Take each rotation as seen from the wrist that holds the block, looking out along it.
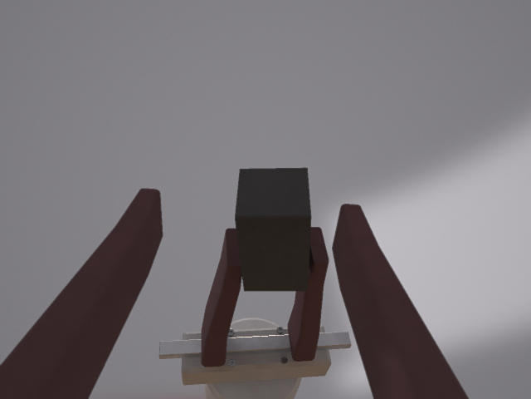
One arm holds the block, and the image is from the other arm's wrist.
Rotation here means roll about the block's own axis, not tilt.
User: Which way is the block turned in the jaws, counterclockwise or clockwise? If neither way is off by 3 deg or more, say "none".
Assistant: counterclockwise
